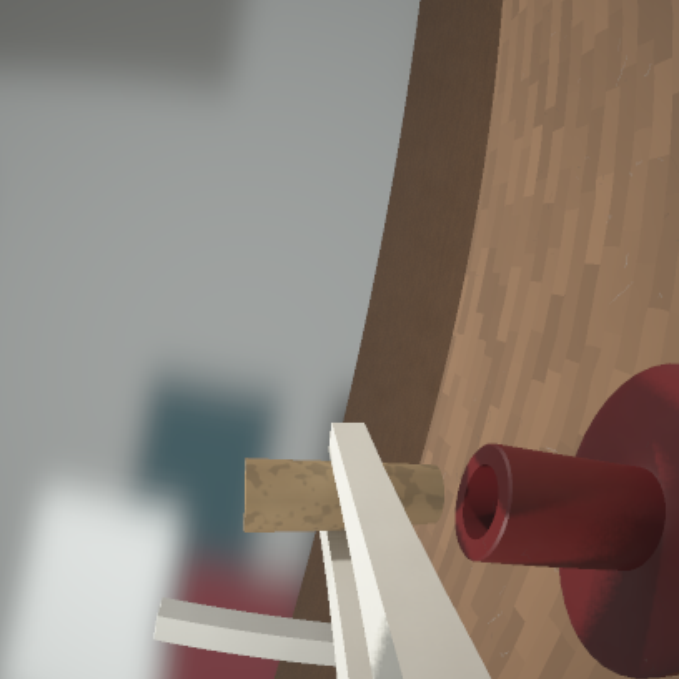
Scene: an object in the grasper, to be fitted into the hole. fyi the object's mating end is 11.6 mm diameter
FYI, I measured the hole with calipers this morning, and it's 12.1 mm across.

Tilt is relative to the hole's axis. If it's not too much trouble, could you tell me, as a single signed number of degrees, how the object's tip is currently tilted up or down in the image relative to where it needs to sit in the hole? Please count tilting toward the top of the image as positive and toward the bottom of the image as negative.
+9°
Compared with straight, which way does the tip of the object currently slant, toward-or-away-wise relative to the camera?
Toward the camera
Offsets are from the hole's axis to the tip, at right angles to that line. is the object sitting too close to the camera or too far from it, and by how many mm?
too far from the camera, 8.8 mm
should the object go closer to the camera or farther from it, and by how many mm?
closer to the camera, 8.8 mm
